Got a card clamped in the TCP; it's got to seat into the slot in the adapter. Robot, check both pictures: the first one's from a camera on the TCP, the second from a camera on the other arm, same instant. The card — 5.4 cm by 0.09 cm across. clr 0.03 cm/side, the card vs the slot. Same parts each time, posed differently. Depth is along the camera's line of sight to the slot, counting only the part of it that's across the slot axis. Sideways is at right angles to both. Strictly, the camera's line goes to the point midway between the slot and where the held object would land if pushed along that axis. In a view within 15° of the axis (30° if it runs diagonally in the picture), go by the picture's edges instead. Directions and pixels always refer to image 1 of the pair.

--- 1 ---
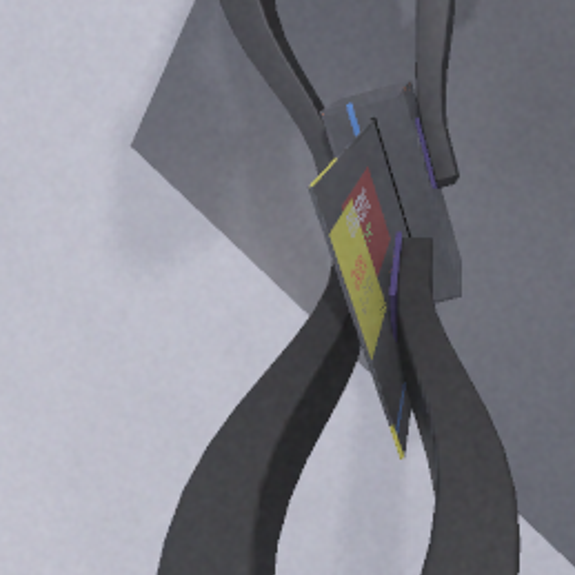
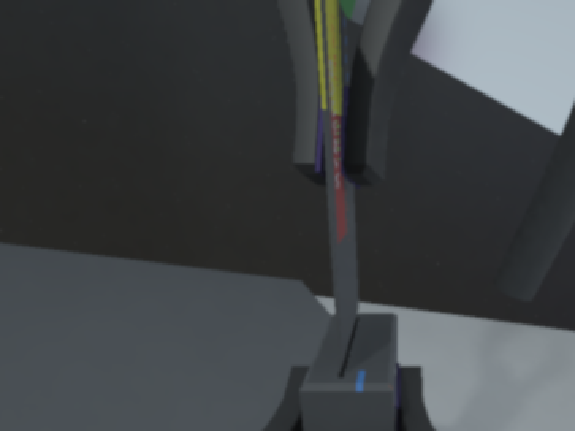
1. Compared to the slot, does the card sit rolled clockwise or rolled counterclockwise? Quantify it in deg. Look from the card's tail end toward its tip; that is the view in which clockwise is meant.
0 degrees
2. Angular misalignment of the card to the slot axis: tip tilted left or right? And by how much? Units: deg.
0 degrees
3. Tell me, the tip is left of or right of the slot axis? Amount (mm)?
0 mm
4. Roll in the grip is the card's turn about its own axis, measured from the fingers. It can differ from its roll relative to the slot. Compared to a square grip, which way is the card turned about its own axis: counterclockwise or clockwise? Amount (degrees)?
16 degrees counterclockwise
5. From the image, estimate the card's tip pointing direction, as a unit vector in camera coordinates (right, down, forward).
[-0.01, -0.32, 0.95]
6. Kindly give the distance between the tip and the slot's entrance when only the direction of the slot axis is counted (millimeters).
3

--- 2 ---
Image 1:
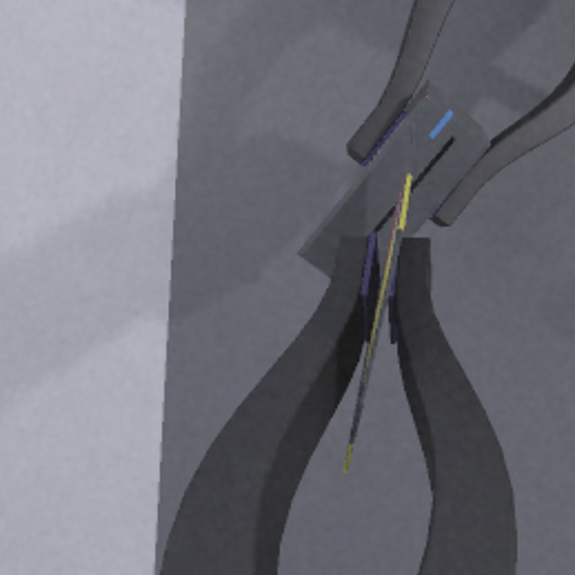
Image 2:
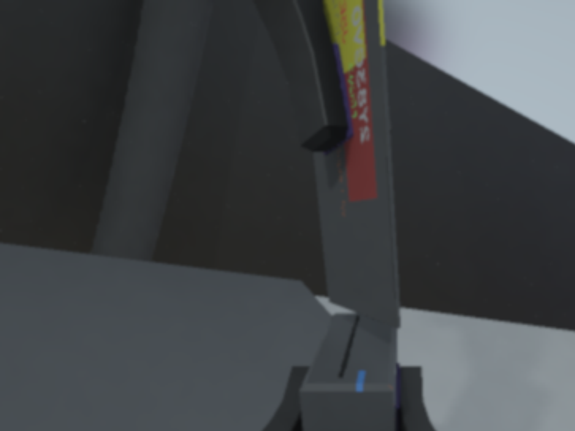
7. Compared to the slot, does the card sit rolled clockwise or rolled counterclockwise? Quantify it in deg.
27 degrees counterclockwise
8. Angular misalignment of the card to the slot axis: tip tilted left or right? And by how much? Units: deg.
2 degrees right
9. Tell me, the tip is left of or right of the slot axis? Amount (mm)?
2 mm right
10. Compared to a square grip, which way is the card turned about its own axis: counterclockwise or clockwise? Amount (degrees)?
13 degrees clockwise
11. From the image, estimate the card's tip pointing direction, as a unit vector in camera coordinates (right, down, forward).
[-0.02, -0.45, 0.89]
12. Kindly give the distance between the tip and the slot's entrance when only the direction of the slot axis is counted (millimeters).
12

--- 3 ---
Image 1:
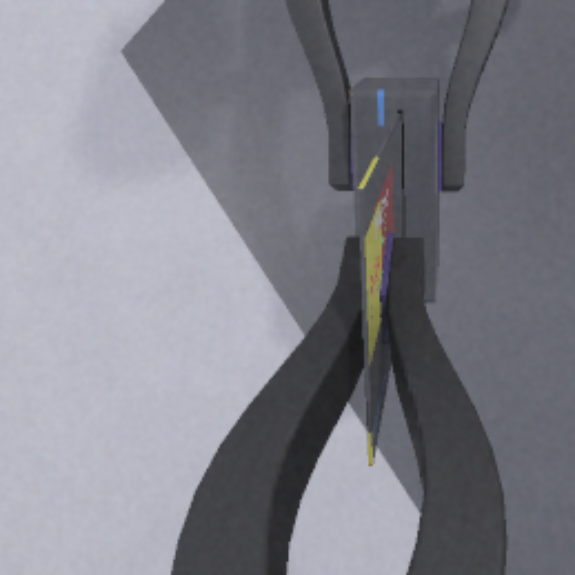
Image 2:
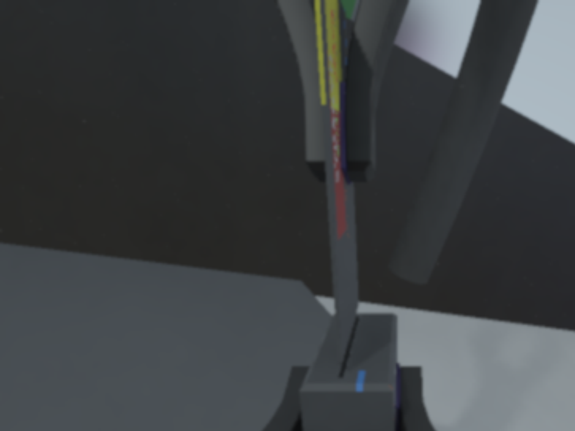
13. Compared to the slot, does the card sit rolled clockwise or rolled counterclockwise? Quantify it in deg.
0 degrees
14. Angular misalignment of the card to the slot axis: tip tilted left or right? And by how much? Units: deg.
0 degrees
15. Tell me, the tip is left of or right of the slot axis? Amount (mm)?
0 mm
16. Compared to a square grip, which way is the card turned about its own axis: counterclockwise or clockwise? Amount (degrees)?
0 degrees
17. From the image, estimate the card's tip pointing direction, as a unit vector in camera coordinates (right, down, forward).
[-0.02, -0.34, 0.94]
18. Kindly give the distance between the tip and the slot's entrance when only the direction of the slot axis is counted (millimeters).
4

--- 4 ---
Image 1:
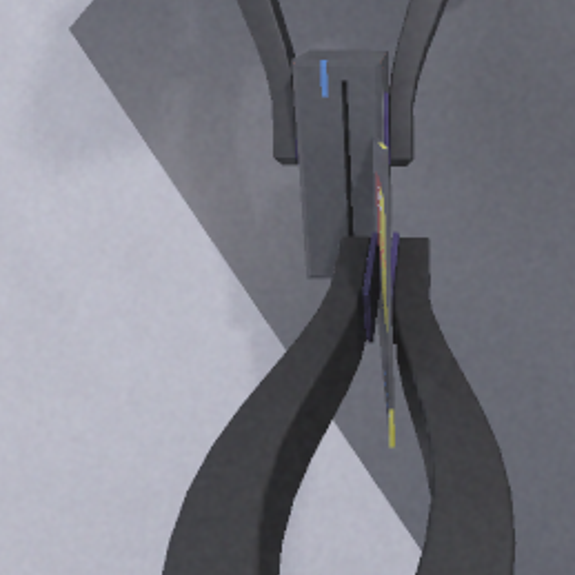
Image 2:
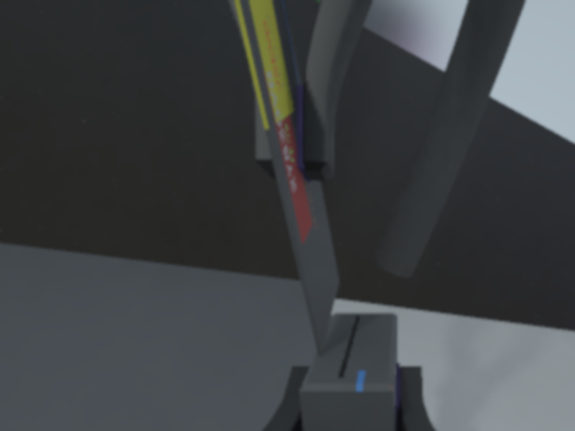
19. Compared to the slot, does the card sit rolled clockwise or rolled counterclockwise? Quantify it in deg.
0 degrees
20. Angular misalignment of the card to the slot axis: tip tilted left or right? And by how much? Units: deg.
2 degrees left
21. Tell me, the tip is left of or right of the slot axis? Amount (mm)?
12 mm right
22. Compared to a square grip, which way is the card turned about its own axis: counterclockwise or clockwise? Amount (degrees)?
1 degree counterclockwise
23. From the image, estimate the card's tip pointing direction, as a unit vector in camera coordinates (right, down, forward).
[-0.15, -0.20, 0.97]
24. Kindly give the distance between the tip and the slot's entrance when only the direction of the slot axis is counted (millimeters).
4

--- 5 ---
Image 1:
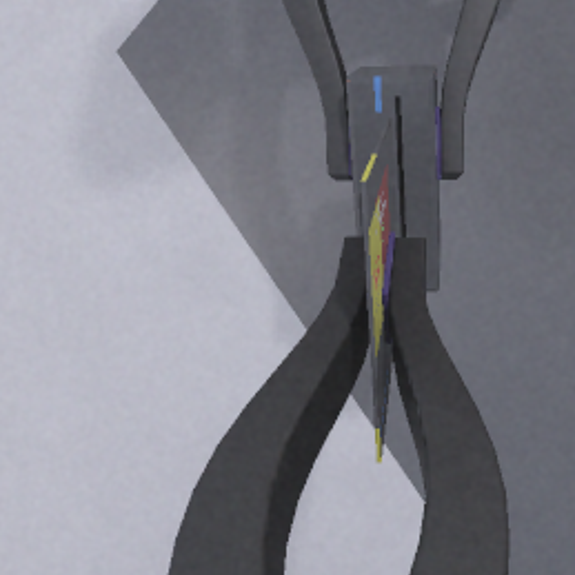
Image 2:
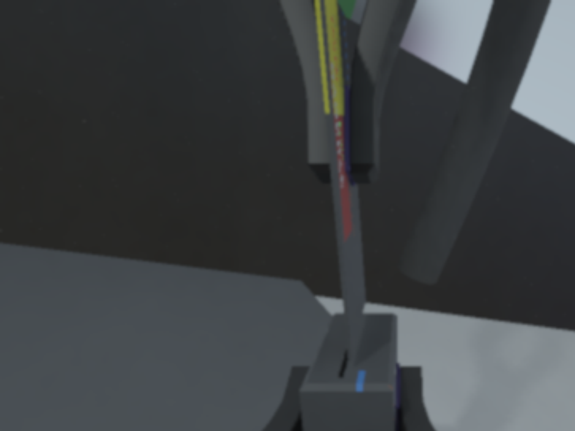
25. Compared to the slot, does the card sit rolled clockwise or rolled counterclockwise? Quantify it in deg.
0 degrees
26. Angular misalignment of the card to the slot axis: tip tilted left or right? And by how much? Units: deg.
1 degree left
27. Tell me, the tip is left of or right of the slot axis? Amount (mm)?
1 mm left
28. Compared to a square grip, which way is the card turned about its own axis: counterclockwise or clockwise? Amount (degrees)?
1 degree counterclockwise
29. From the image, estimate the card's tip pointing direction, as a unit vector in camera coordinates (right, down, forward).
[-0.05, -0.31, 0.95]
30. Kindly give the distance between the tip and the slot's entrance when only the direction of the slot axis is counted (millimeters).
3

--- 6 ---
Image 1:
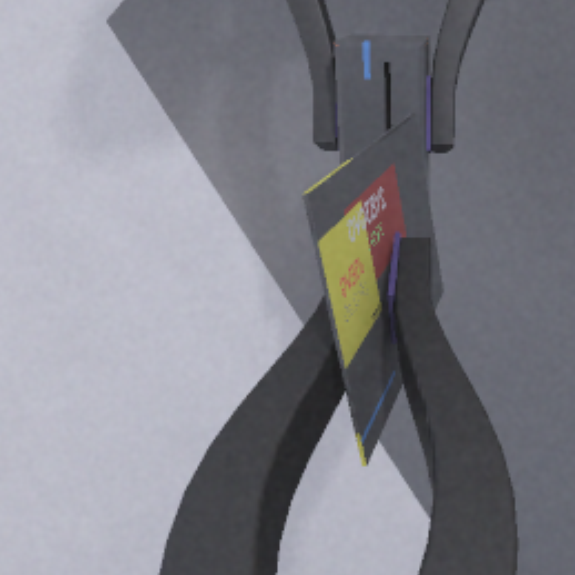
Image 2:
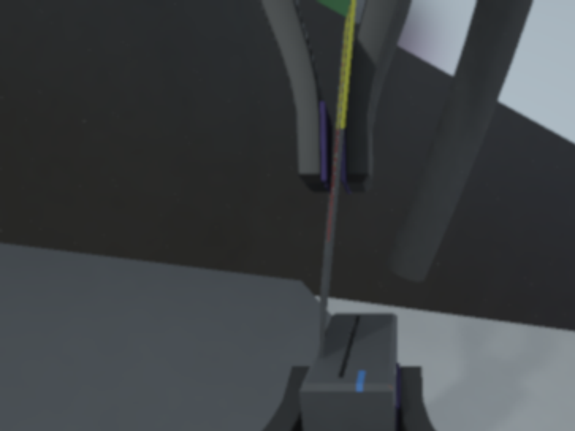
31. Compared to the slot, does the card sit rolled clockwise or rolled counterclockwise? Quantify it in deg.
9 degrees counterclockwise
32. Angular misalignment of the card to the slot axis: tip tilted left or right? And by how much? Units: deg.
9 degrees right
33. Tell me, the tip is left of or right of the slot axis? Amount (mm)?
11 mm right
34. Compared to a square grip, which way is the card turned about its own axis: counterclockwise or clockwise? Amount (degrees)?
9 degrees counterclockwise
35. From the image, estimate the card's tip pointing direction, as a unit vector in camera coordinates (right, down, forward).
[0.14, -0.35, 0.93]
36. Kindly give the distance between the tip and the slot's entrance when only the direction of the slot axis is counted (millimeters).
0
